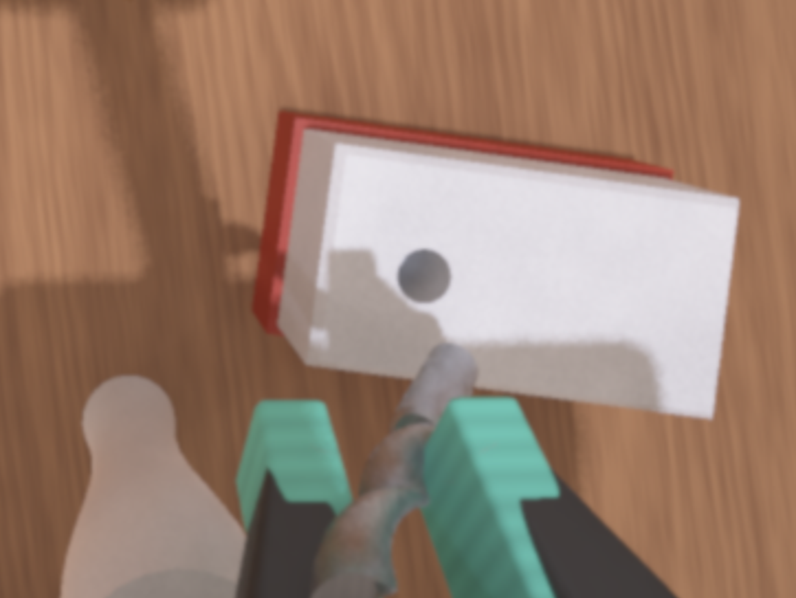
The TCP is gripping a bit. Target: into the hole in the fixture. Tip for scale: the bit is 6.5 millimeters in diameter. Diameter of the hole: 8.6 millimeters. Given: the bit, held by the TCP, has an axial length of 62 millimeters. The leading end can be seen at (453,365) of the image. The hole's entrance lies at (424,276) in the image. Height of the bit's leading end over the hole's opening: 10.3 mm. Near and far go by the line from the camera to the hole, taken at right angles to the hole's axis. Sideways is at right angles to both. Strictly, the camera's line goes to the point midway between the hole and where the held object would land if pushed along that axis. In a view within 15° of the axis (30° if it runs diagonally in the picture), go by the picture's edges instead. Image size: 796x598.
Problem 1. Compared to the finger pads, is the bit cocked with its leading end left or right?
Right
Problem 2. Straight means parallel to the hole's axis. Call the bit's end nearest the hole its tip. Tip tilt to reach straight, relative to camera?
30° toward the camera.
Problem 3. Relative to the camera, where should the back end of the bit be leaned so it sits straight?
Away from the camera
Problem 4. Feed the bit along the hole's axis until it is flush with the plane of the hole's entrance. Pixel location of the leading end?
(419,335)
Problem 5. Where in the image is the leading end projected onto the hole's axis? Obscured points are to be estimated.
(458,300)
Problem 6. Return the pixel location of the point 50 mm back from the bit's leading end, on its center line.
(374,529)
